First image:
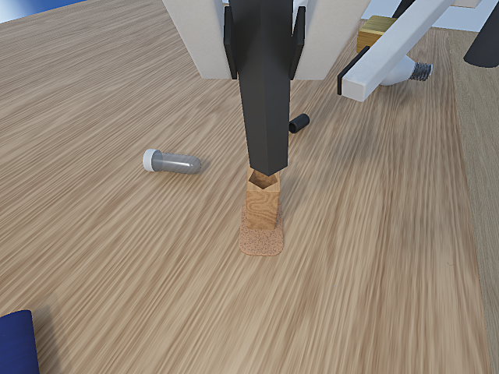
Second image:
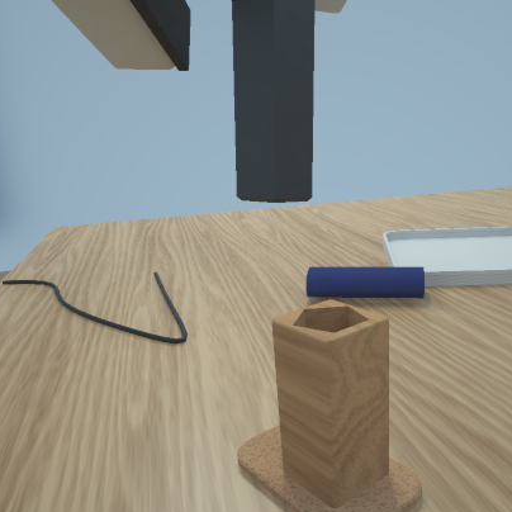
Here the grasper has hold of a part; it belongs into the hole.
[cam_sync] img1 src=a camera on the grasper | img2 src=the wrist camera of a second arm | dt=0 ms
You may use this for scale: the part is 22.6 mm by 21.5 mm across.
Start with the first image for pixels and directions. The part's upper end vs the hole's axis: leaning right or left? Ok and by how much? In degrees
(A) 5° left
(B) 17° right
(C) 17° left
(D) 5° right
A

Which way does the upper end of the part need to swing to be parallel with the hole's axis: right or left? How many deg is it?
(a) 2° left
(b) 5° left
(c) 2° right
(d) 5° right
d

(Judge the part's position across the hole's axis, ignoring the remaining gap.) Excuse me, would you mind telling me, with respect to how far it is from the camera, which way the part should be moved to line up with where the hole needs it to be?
Farther from the camera

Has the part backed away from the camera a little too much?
No
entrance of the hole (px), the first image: (263, 177)
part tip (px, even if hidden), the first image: (268, 164)
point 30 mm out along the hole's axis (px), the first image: (264, 147)
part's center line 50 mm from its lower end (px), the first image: (265, 85)
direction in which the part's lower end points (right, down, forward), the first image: [0.09, 0.65, 0.75]
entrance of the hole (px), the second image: (329, 318)
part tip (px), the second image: (274, 200)
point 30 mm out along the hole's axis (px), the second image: (325, 219)
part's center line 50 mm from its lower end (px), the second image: (273, 19)
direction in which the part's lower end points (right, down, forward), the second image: [-0.02, 0.96, 0.27]
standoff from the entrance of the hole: 34.3 mm
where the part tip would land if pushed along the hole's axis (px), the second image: (282, 305)
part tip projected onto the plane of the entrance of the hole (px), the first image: (266, 198)
